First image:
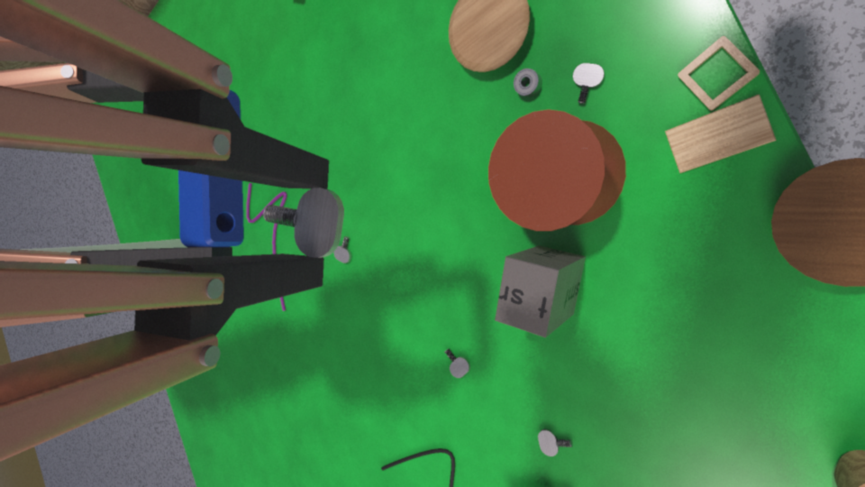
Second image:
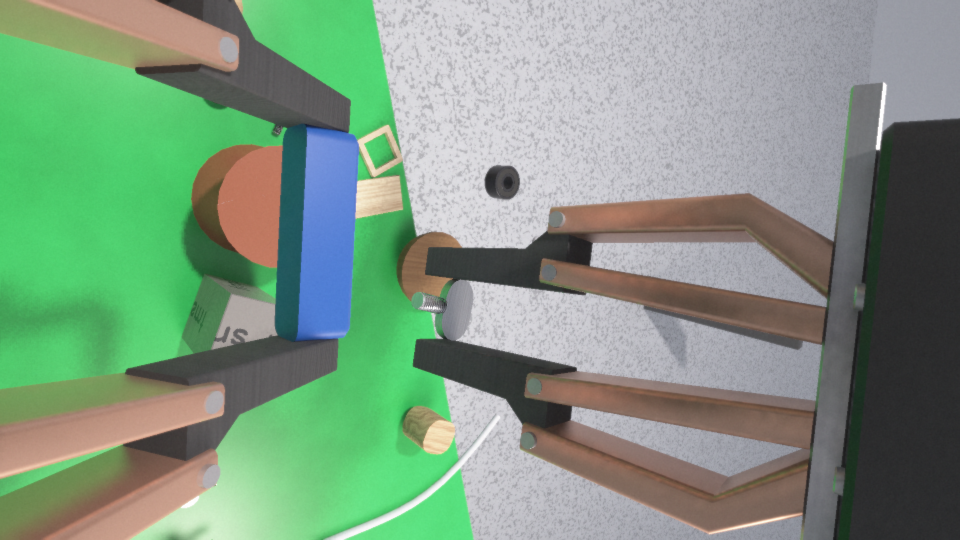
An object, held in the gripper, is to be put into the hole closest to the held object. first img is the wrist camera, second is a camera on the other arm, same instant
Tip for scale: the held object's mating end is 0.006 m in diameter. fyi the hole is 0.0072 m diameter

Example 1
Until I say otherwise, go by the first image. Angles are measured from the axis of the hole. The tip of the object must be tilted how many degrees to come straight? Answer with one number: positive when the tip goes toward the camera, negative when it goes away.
-9°

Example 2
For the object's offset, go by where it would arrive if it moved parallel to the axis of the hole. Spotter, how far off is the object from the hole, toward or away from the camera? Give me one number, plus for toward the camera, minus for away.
+2.0 mm

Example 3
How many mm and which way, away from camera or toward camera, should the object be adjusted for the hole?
2.0 mm away from the camera.

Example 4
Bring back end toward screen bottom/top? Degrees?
Toward screen top, 13°

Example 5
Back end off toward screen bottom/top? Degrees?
Toward screen bottom, 13°

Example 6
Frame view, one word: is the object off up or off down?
up

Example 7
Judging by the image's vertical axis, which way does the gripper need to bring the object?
Down
